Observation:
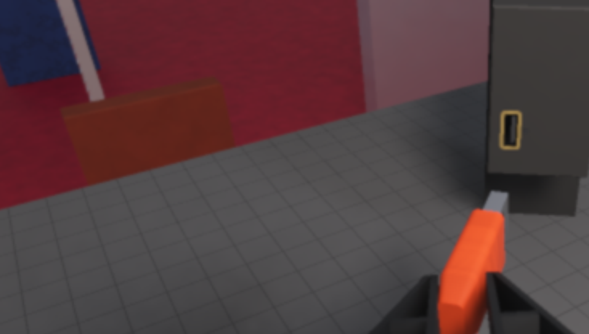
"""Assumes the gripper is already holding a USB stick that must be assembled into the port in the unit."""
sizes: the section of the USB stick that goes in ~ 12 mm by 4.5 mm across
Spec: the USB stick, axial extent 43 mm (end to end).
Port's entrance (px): (510, 130)
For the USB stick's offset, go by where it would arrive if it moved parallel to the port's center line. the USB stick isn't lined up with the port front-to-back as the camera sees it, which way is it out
forward, toward the camera
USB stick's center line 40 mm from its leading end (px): (455, 315)
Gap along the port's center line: 58.9 mm
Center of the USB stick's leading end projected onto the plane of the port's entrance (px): (506, 114)
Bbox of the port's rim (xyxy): [502, 113, 518, 146]
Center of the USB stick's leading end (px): (500, 211)
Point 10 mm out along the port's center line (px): (509, 144)
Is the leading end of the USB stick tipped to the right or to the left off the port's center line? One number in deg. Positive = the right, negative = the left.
11
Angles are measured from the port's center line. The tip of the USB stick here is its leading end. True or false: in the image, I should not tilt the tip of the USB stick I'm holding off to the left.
False
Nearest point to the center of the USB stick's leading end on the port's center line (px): (505, 229)
